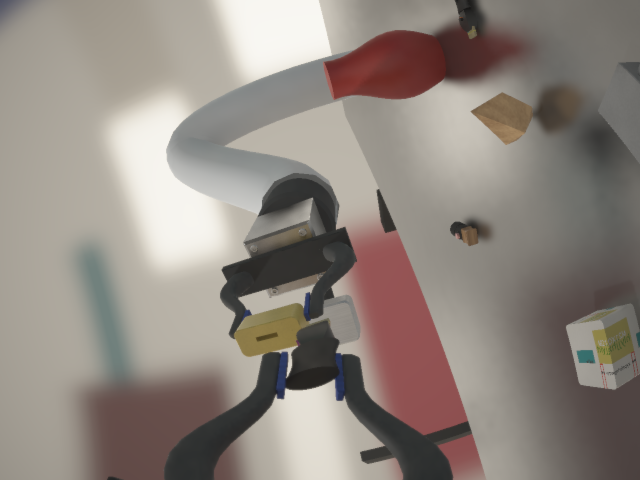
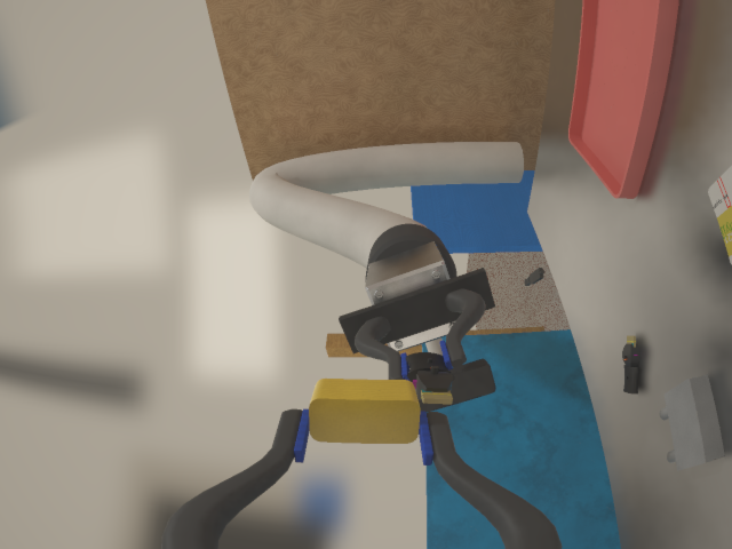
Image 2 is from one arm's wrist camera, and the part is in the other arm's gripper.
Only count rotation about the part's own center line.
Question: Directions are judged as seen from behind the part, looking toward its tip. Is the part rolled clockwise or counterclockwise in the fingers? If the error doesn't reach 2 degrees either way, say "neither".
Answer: counterclockwise

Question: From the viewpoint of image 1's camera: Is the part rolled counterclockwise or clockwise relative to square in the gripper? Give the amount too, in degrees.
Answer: counterclockwise, 24 degrees

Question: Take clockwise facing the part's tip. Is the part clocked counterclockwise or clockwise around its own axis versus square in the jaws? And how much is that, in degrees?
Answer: clockwise, 24 degrees

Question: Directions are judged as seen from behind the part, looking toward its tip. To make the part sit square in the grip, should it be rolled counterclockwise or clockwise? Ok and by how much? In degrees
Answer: clockwise, 24 degrees
